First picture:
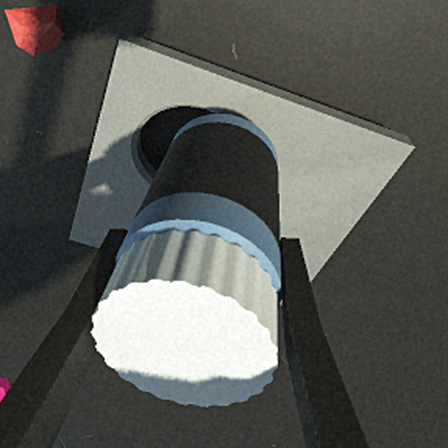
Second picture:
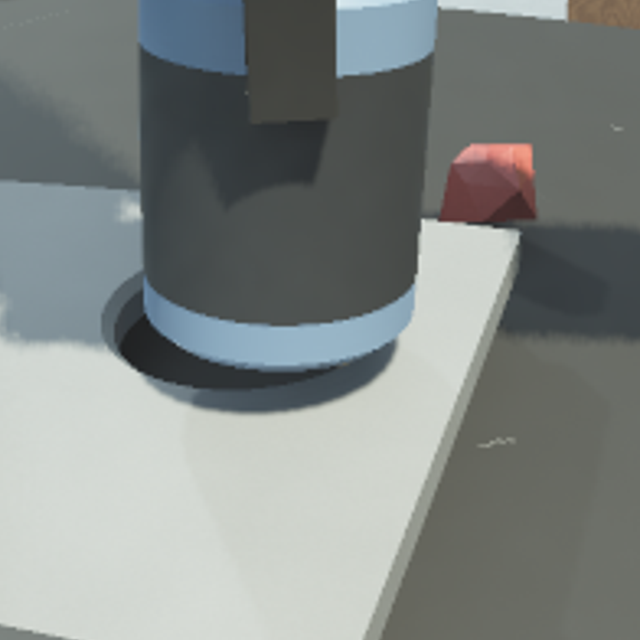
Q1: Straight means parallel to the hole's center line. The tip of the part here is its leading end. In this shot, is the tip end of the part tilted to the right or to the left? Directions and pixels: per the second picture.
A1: It's tilted to the left.
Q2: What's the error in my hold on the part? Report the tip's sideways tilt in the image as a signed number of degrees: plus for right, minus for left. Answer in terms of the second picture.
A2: -4.0°
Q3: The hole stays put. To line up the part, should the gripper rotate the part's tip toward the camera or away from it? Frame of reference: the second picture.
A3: Rotate the tip 3.4° away from the camera.
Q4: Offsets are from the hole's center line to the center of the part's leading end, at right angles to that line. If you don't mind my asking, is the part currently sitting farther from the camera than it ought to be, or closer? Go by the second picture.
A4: closer
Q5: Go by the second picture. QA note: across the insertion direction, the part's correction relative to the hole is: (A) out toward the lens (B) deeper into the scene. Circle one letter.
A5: B
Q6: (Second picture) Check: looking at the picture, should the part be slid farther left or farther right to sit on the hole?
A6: Farther left
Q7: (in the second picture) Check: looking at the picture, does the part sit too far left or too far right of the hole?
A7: Too far right
